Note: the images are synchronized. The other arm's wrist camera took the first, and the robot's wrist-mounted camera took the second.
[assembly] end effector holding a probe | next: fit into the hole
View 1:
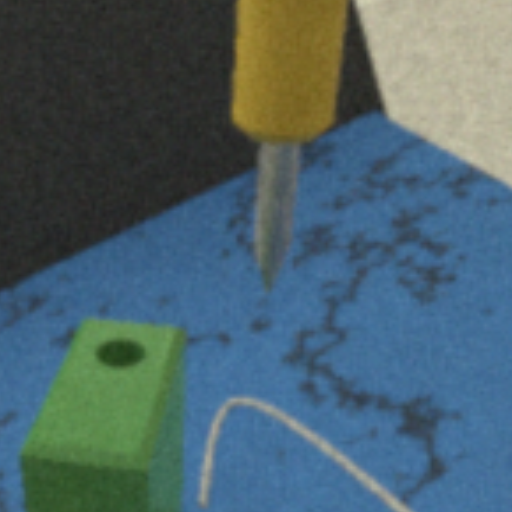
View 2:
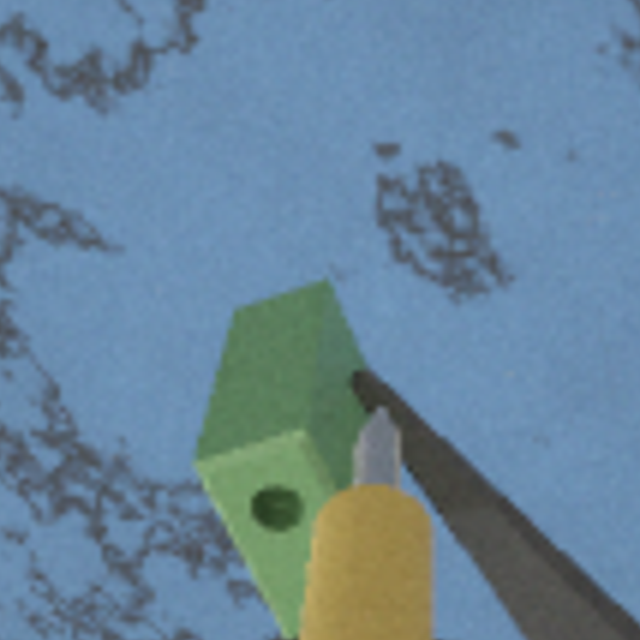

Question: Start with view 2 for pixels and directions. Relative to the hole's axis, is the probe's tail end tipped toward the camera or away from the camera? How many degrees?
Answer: 0°
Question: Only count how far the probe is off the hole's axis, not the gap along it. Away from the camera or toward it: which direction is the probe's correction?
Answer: Away from the camera.
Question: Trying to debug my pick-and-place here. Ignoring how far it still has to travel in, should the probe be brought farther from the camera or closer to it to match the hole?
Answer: Farther
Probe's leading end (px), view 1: (267, 292)
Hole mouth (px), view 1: (121, 353)
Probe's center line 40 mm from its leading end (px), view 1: (290, 25)
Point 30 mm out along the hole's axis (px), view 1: (115, 164)
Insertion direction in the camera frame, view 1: [0.01, 0.83, 0.56]
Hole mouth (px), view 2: (277, 508)
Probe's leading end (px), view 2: (381, 408)
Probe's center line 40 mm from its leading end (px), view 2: (369, 603)
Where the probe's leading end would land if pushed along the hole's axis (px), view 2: (382, 388)
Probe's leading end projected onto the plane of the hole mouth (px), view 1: (265, 320)
